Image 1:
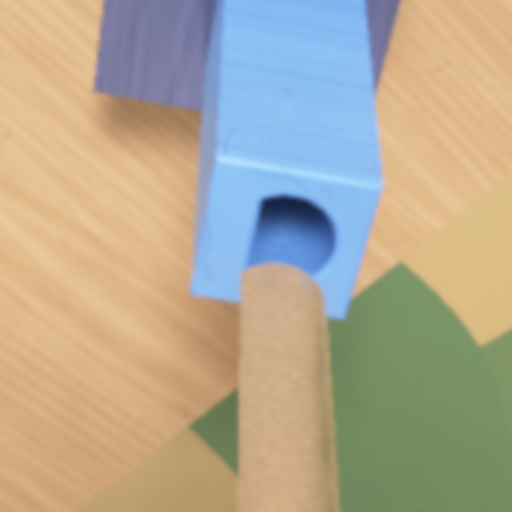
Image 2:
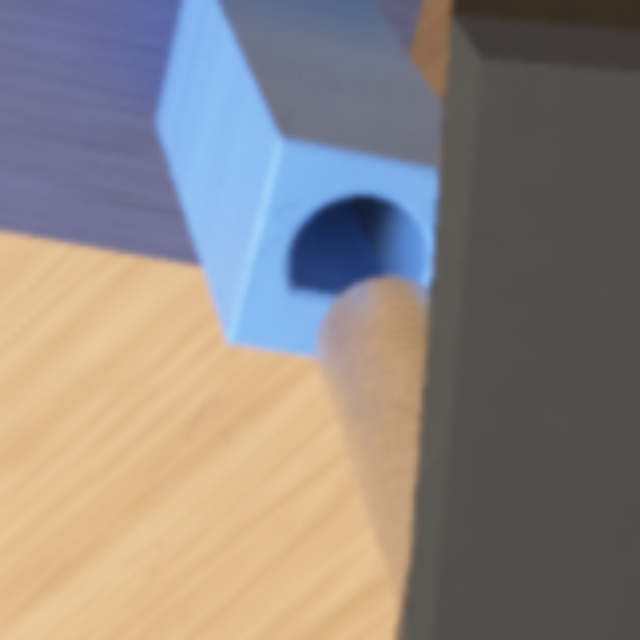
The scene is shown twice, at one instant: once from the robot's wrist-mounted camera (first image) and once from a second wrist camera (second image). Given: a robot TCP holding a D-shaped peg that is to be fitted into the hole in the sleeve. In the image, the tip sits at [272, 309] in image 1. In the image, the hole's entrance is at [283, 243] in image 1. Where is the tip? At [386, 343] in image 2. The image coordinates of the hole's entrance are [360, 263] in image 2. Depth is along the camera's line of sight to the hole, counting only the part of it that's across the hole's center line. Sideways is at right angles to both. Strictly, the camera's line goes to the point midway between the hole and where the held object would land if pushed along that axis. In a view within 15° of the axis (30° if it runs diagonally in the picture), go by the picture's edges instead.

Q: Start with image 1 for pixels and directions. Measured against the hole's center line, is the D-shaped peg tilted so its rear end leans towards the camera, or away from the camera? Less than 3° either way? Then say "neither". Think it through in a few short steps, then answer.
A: If it were straight, the D-shaped peg would be seen about 36° from end-on
It's seen about 34° from end-on
Its rear end leans 36 - 34 = 2° towards the camera, so its tip points away from the camera
=> neither
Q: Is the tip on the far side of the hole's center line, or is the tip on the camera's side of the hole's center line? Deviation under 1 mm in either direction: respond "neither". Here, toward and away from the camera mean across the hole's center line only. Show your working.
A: Image 1: tip at [272, 309], hole at [283, 243]
Image 2: tip at [386, 343], hole at [360, 263]
Let g be the gap along the axis, d the offset away from image 1's camera, and s the offset to the right in image 1
s ≈ -1.4 mm
In image 1 it looks 7.6 mm out along the axis: 0.56 g + 0.83 d + 0.01 s = 7.6
In image 2 it looks -0.9 mm across the axis (right is positive): 0.89 d + 0.46 s = -0.9
Solving: g = 14.0 mm, d = -0.3 mm
=> neither
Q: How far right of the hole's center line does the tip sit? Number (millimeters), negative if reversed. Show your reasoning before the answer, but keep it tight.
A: Tip at [272, 309], hole at [283, 243]
Gap along the axis ≈ 14.2 mm
Pushed straight in, it lands at [272, 241]
Its miss has a component of 11.1 px left
Scale that way ≈ 7.96 px/mm
Offset = 11.1 / 7.96 = 1.4 mm
=> -1.4
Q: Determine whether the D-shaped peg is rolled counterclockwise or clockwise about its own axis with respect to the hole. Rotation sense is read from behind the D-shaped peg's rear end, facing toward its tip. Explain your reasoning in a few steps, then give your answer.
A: Across its tip, its midline runs from [230, 309] to [314, 308]
Matched to the hole, that would run from [231, 302] to [313, 315]
So it's rolled about 12° counterclockwise
=> counterclockwise
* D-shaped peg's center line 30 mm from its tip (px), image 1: [275, 474]
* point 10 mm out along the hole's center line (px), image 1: [284, 290]
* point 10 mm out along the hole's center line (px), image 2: [382, 309]
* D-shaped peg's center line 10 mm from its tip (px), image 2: [407, 394]
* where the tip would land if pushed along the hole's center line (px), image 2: [355, 277]
